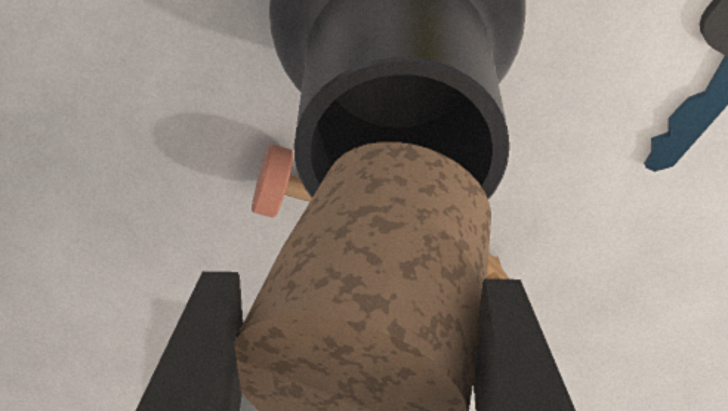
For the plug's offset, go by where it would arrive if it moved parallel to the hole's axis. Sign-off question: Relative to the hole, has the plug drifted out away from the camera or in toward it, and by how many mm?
In toward the camera, 2.6 mm
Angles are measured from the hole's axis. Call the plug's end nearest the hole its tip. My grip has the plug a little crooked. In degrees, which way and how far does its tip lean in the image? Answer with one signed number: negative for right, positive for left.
-15°
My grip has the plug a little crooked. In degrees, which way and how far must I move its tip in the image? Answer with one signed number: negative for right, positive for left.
15°
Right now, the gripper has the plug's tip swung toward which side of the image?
Right
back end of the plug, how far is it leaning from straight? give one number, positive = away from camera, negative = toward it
+10°
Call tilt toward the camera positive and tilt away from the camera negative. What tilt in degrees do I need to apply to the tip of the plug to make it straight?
-10°
